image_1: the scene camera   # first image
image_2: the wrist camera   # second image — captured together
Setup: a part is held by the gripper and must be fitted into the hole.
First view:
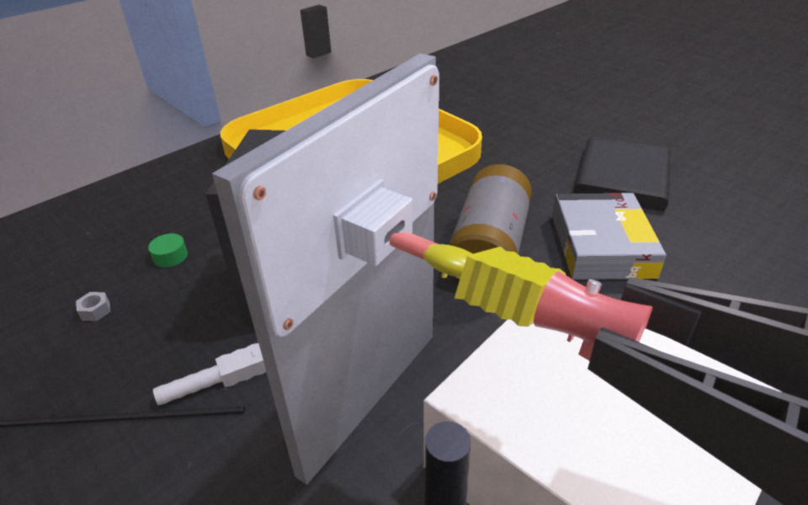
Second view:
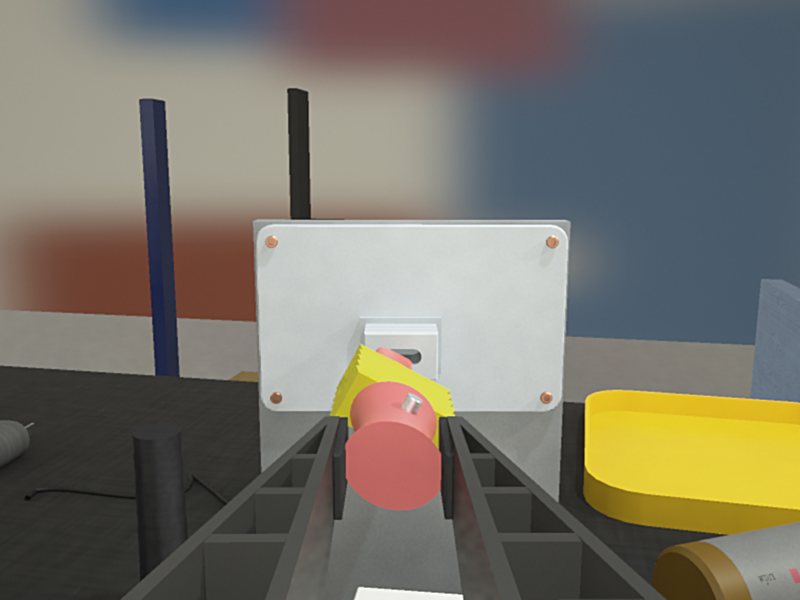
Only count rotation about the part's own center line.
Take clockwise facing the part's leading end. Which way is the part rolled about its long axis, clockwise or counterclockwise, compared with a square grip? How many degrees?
28.1° counterclockwise
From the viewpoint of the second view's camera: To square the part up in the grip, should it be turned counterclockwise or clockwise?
counterclockwise
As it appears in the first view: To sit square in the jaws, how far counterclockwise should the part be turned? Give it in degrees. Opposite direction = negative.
+28.1
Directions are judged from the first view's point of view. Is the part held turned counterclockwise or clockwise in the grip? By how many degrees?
28.1° clockwise
